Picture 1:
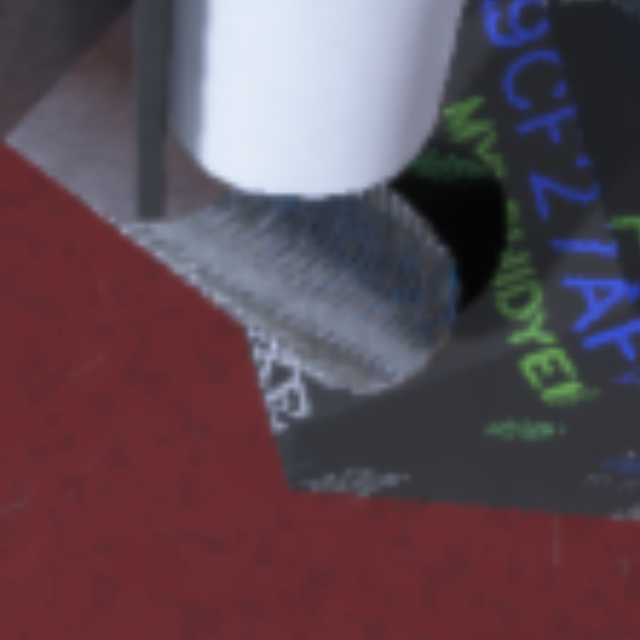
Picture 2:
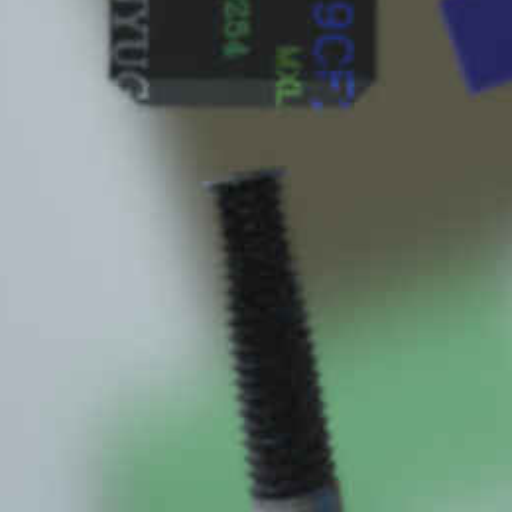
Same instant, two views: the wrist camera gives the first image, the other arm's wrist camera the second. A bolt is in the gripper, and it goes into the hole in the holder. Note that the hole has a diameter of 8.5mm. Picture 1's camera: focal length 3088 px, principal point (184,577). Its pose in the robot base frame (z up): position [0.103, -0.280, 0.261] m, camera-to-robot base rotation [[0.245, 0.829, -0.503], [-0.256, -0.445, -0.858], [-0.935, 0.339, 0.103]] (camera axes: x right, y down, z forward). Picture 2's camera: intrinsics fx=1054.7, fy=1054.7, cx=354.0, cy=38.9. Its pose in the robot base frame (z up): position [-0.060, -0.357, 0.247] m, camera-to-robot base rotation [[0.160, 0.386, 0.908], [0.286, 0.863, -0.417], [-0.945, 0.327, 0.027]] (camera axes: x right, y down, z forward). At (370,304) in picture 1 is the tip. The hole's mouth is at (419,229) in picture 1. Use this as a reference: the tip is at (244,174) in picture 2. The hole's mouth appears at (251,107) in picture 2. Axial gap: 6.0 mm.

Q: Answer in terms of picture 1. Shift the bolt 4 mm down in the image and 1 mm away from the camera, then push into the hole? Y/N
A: No. That move goes the wrong way. Tilt the bolt's rear end 10° down in the image and 5° away from the camera, pivoting on its tip. Shift the bolt 4 mm up in the image and 1 mm away from the camera. Then slide it straight in.
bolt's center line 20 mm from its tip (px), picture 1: (224,173)
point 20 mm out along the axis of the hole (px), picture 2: (250,341)
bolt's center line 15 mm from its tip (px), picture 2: (271,344)
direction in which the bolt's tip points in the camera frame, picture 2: [-0.17, -0.97, 0.15]
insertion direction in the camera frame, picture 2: [0.00, -1.00, 0.06]
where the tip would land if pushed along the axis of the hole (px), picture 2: (245,107)
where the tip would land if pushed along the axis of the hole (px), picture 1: (425,316)

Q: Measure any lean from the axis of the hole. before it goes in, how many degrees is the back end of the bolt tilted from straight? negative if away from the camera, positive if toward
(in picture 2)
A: +6°

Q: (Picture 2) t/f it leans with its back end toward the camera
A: true
